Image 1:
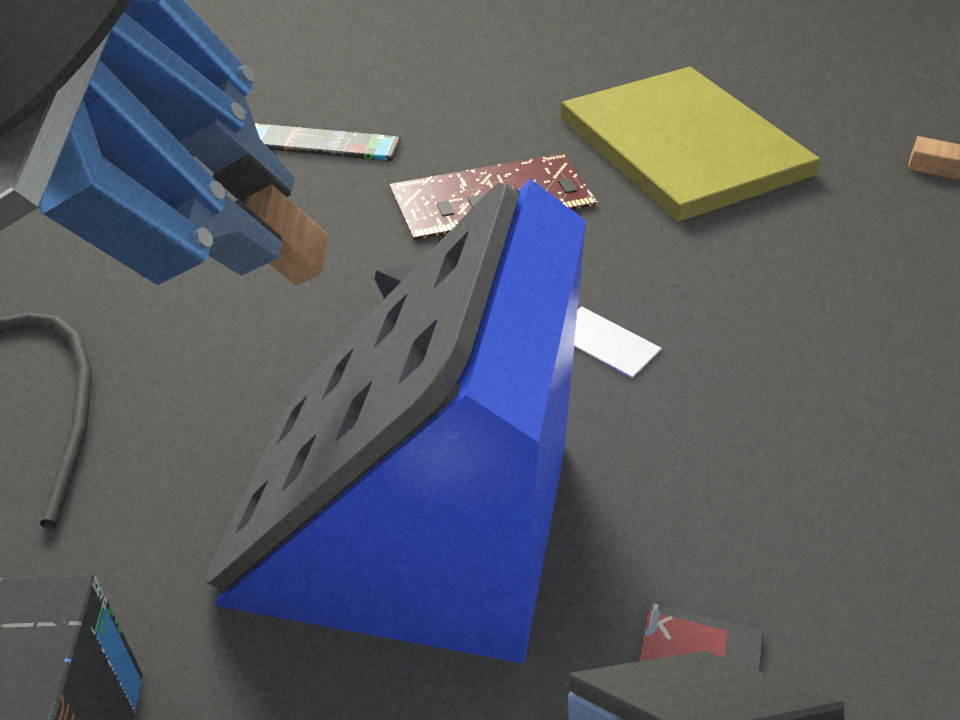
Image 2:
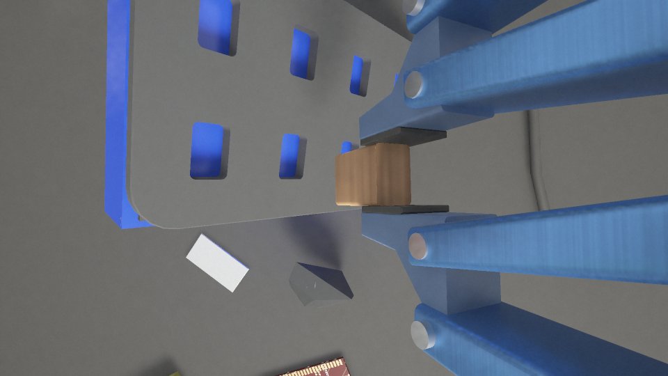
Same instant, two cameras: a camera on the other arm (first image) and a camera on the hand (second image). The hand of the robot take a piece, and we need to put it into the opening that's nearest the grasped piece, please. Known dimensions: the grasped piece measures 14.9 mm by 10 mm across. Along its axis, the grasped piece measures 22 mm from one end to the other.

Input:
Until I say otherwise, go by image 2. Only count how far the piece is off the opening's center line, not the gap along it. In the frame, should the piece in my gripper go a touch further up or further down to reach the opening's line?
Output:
up
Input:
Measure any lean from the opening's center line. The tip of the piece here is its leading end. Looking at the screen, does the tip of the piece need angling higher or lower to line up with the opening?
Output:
Higher
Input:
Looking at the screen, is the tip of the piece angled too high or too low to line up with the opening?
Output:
Too low
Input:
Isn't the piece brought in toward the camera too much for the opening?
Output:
No
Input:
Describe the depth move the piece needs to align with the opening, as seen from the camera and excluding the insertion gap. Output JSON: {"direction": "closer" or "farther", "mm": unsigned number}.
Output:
{"direction": "closer", "mm": 1}
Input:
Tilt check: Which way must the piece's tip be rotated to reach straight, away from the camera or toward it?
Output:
The tip must be rotated 23.2° toward the camera.
